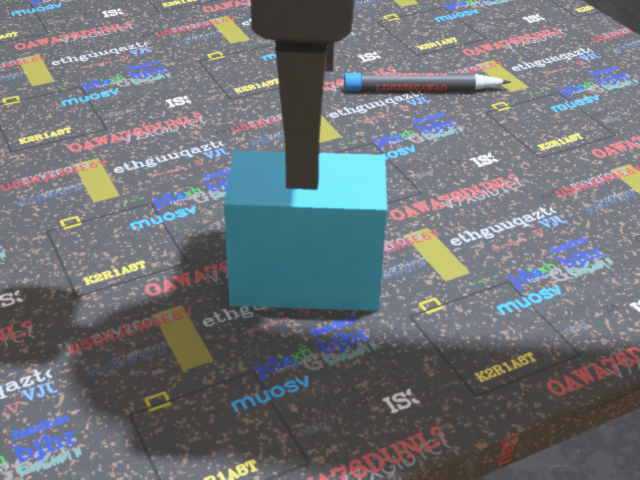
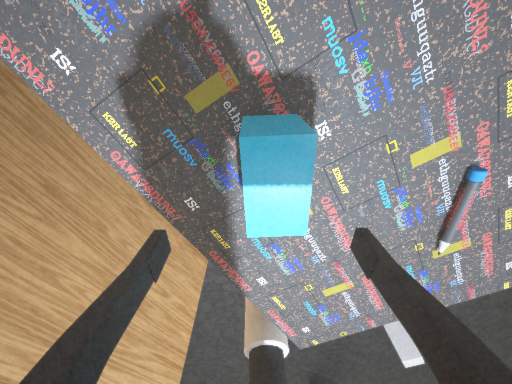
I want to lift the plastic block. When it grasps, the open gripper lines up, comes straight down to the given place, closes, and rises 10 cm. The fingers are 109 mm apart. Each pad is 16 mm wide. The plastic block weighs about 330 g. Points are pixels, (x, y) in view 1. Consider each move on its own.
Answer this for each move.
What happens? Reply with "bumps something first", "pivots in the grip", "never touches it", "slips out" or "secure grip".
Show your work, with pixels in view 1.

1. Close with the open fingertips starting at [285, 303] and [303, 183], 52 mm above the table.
Way in: clear.
The fingers overlap it by 25 mm from their tips.
Width at the pads: 53 mm
Once gripped, the pads press on it head-on.
Weight: about 330 g
Center of mass: [306, 231], 5 mm horizontally from the middle of where it's gripped
The pads can hold that.
Answer: secure grip

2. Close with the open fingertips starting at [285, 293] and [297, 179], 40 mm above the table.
Way in: clear.
The fingers overlap it by 37 mm from their tips.
Width at the pads: 53 mm
Once gripped, the pads press on it head-on.
Weight: about 330 g
Center of mass: [306, 231], 9 mm horizontally from the middle of where it's gripped
The pads can hold that.
Answer: secure grip

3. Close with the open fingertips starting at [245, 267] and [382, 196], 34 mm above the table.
Way in: a finger hits the plastic block at [234, 203].
Answer: bumps something first

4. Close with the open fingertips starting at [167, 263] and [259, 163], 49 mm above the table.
Way in: clear.
The fingers overlap it by 28 mm from their tips.
They meet a corner or a slope.
That's too steep for friction to hold.
Answer: slips out

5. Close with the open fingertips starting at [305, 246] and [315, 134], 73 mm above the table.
Way in: clear.
The fingers overlap it by 3 mm from their tips.
Width at the pads: 53 mm
Once gripped, the pads press on it head-on.
Weight: about 330 g
Center of mass: [306, 231], 3 mm horizontally from the middle of where it's gripped
The pads can hold that.
Answer: secure grip
